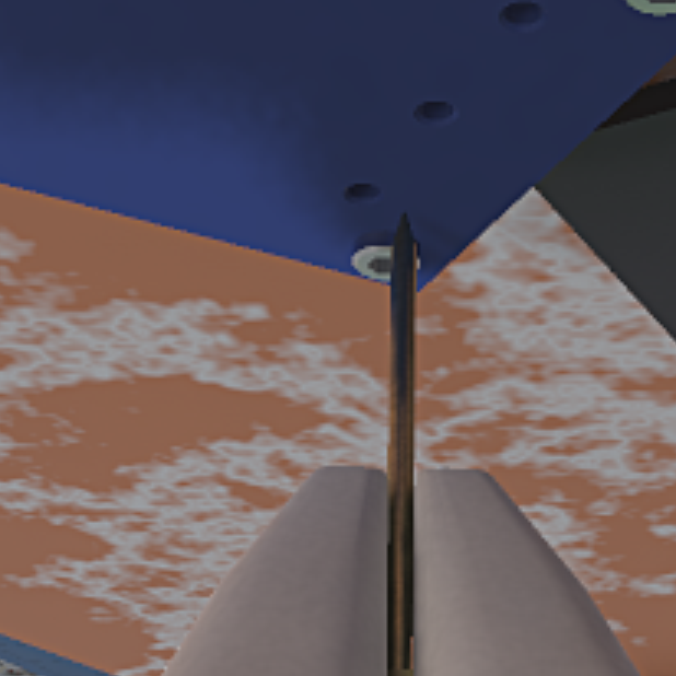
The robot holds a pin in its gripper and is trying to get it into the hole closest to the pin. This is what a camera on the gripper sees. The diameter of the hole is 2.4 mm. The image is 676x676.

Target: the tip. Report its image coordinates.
(404, 213)
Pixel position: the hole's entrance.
(363, 194)
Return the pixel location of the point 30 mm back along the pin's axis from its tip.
(399, 594)
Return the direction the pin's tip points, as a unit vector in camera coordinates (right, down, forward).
[0.03, -0.94, 0.33]
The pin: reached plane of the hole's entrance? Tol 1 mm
yes
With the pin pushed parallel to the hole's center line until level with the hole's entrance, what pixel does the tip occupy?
(404, 211)
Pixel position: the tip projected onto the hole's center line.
(363, 196)
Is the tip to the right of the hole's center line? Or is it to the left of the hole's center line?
right
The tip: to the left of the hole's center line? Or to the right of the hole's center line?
right
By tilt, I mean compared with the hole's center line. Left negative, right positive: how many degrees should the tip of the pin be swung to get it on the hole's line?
2°
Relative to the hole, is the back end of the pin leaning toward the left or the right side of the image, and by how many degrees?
Toward the right side, 2 degrees
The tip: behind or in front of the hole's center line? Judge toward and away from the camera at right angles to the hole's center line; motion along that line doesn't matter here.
behind
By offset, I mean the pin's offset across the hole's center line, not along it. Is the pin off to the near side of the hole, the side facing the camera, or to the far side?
far
